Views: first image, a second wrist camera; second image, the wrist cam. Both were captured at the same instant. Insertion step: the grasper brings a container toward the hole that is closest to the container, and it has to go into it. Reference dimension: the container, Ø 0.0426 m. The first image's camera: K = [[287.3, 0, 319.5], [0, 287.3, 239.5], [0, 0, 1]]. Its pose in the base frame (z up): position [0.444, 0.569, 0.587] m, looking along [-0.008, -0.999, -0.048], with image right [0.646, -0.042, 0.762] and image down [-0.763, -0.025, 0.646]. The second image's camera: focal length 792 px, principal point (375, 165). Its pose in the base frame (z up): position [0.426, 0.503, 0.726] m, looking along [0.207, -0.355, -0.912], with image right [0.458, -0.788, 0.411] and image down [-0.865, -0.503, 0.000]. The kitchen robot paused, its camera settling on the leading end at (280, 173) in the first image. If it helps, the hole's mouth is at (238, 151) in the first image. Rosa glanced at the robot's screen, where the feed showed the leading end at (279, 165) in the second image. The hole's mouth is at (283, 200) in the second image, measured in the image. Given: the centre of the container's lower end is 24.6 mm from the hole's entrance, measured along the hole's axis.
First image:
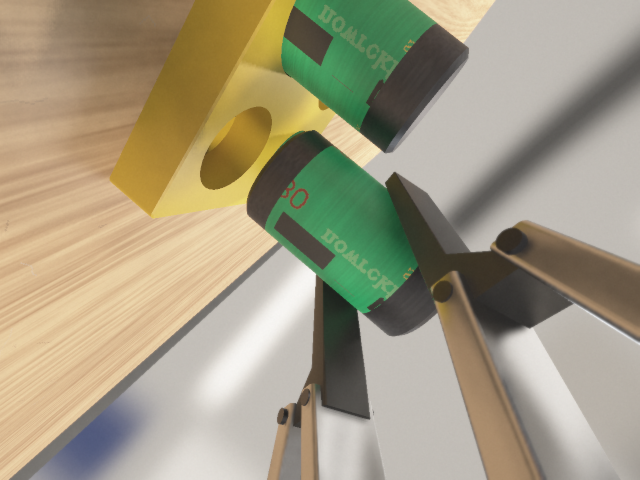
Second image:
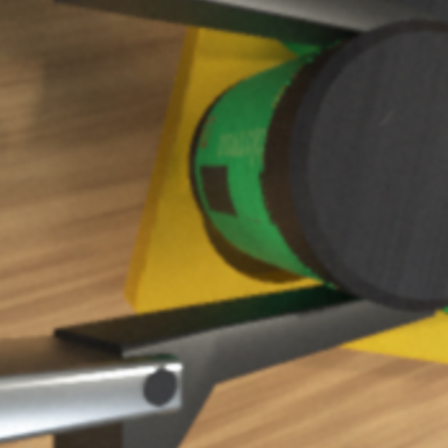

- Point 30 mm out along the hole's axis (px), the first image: (289, 194)
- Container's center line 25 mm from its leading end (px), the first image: (328, 213)
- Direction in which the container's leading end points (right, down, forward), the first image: [-0.76, -0.65, 0.05]
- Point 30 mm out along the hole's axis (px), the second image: (323, 205)
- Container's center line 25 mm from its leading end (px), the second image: (317, 165)
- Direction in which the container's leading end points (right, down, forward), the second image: [-0.41, 0.00, 0.91]
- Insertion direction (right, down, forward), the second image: [-0.41, 0.00, 0.91]
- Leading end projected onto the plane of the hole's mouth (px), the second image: (251, 165)
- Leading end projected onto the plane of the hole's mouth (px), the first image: (234, 134)
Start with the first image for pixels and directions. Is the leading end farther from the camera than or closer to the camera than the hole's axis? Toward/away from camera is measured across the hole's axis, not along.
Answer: Closer
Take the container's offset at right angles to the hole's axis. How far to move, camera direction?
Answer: 11.8 mm away from the camera.
